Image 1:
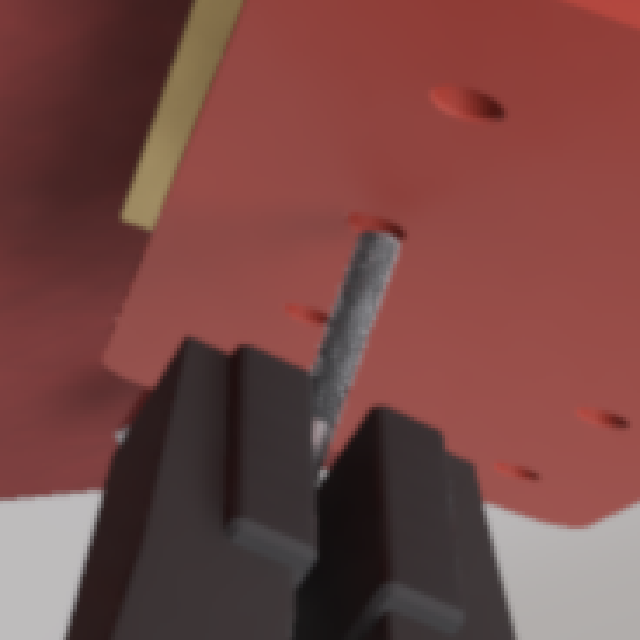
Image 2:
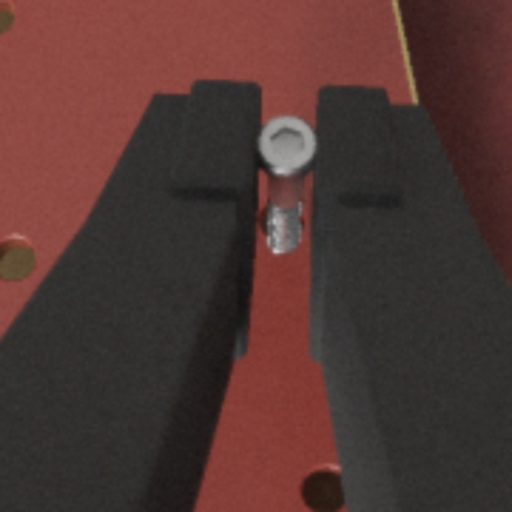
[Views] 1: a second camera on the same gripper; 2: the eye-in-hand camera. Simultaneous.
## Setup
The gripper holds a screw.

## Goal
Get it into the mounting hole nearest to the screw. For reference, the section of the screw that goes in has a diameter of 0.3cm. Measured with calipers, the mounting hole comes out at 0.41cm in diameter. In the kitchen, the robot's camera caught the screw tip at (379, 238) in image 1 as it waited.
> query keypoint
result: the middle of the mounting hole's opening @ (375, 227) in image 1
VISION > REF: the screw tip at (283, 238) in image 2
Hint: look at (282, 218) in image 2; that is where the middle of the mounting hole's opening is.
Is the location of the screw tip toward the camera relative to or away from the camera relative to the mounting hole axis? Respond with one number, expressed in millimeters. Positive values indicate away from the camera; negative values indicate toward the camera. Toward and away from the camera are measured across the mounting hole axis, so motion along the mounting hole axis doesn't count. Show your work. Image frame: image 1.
Image 1: leading end at (379, 238), mounting hole at (375, 227)
Image 2: leading end at (283, 238), mounting hole at (282, 218)
Let g be the gap along the axis, d the offset away from image 1's camera, and s the offset to the right in image 1
s ≈ 0.5 mm
In image 1 it looks 0.6 mm out along the axis: 0.94 g + 0.33 d = 0.6
In image 2 it looks -1.8 mm out along the axis: 0.29 g + 0.94 d - 0.18 s = -1.8
Solving: g = 1.4 mm, d = -2.3 mm
Final answer: -2.3
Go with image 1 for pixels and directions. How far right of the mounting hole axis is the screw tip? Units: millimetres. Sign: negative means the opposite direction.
0.5
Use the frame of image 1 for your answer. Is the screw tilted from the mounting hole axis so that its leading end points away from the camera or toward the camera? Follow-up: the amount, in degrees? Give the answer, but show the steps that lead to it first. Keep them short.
Leading end at (379, 238)
10 mm back along its center line: (332, 373)
If it were straight, that would be at (337, 375)
The difference has a component of 0.5 px toward the camera
At about 3.99 px/mm, that's 0.5 / 3.99 = 0.1 mm
Its back end leans asin(0.1 / 10) = 1° that way, so its leading end points away from the camera
Final answer: 1° away
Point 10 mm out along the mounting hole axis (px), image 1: (333, 361)
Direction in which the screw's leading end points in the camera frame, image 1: [0.32, -0.90, 0.30]
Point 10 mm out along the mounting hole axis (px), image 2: (279, 184)
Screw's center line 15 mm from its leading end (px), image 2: (285, 187)
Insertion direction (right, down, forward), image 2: [0.02, 0.38, 0.93]
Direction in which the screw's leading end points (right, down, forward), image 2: [-0.01, 0.37, 0.93]
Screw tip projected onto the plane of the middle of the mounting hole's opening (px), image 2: (283, 243)
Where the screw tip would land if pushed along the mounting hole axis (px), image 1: (386, 219)
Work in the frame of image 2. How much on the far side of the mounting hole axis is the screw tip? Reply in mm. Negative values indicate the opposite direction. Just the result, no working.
-2.3
